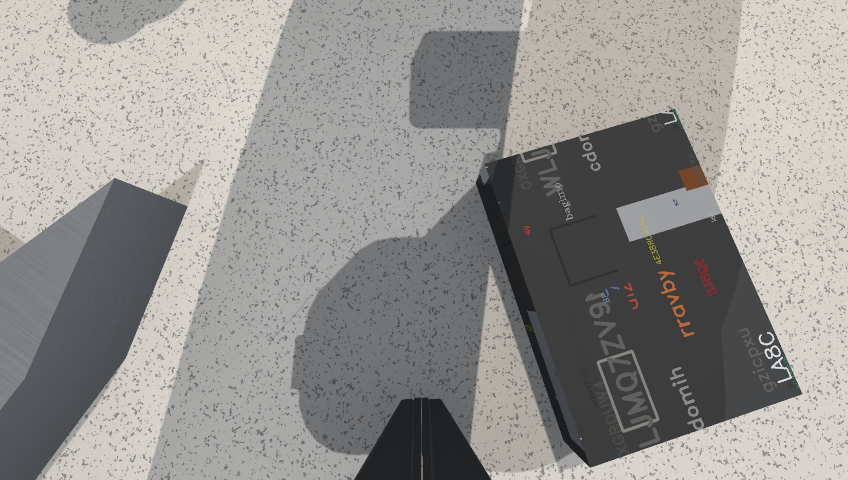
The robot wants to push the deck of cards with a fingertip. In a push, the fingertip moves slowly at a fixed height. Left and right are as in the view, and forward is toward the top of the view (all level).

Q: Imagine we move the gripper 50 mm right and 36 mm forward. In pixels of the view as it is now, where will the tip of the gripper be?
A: (579, 298)

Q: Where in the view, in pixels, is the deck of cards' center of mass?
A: (619, 275)

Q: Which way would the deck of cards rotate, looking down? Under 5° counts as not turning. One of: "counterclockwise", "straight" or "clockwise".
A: straight

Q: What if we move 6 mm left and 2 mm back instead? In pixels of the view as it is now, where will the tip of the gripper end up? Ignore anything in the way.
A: (401, 425)
